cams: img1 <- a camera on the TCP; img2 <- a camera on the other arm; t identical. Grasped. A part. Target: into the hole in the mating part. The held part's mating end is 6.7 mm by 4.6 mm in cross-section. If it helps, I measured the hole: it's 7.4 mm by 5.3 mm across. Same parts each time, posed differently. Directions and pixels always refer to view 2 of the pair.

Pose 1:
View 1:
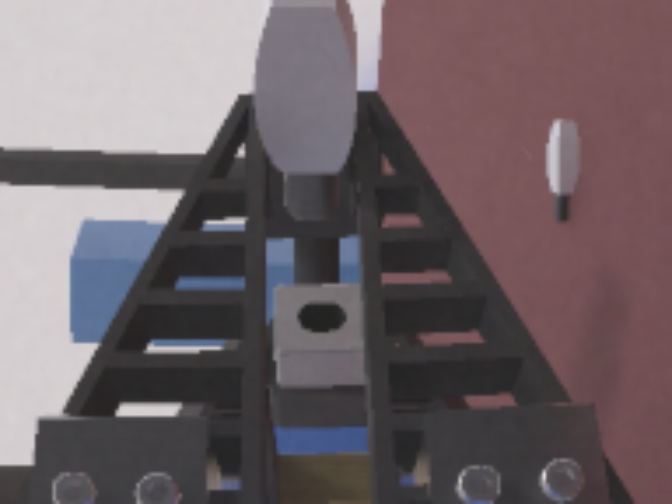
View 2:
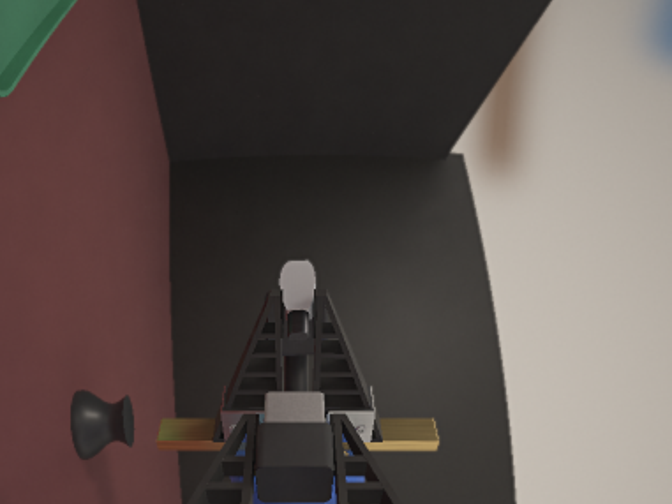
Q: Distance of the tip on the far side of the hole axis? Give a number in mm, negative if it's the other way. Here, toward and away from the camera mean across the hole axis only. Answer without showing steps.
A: 0.9
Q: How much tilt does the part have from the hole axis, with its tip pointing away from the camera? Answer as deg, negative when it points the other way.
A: 2
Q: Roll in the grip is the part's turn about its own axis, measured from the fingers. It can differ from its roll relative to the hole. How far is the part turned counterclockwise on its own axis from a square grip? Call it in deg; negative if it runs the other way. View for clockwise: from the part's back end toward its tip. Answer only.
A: -4
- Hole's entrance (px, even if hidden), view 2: (294, 407)
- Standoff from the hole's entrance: 28.7 mm

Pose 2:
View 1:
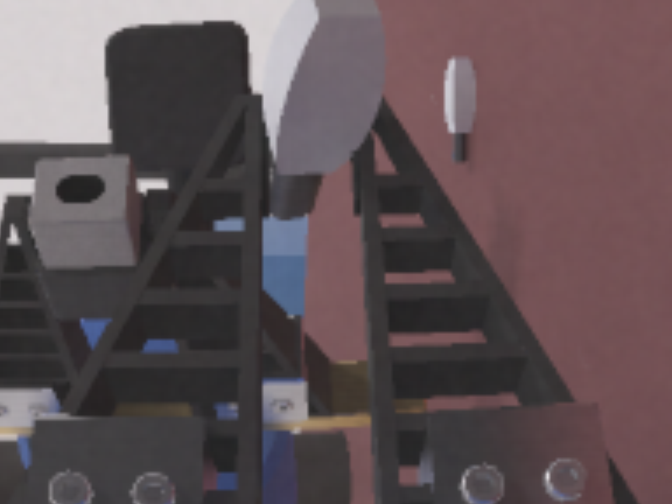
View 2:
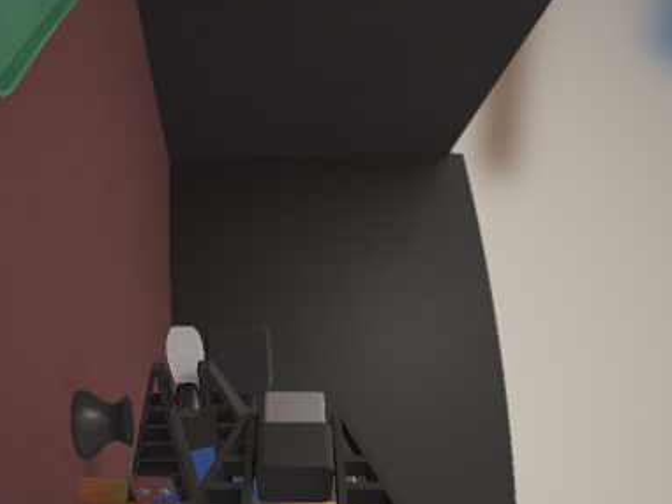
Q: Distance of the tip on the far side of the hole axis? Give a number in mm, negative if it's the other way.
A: 15.0
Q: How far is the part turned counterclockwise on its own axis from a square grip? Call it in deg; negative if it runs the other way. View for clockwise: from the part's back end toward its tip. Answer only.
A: 12
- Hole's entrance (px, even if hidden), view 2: (294, 407)
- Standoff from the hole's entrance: 7.7 mm

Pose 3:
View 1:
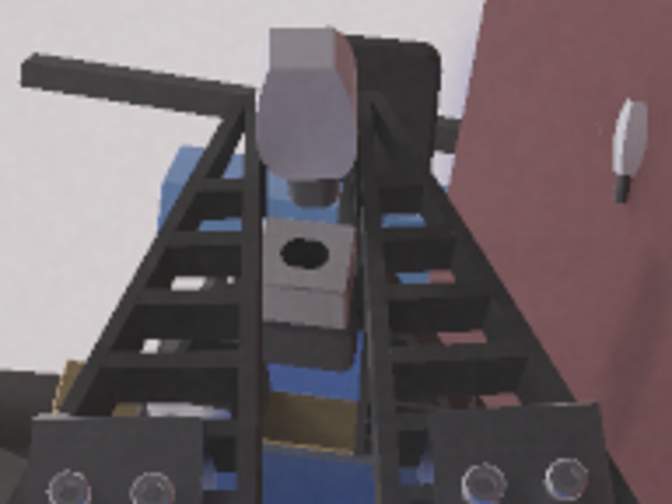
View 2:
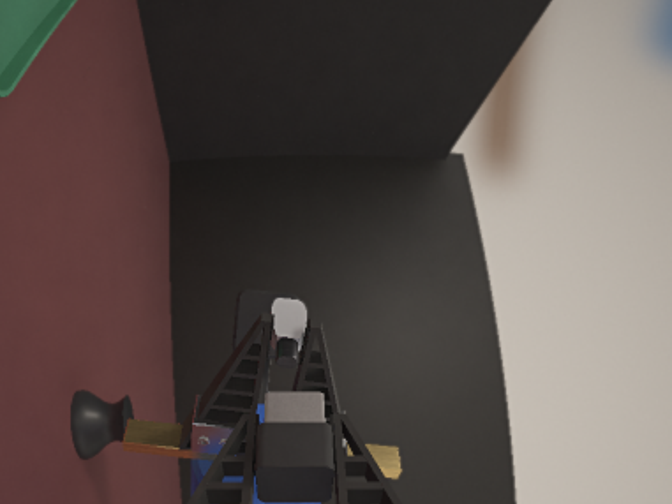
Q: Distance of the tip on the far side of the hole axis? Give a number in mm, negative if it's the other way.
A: 3.2
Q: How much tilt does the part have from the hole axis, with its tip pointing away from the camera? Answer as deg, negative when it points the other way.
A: -10
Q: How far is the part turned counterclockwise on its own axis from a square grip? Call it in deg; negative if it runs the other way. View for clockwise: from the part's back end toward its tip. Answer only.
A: -2
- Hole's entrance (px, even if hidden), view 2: (294, 407)
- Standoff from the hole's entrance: 20.4 mm
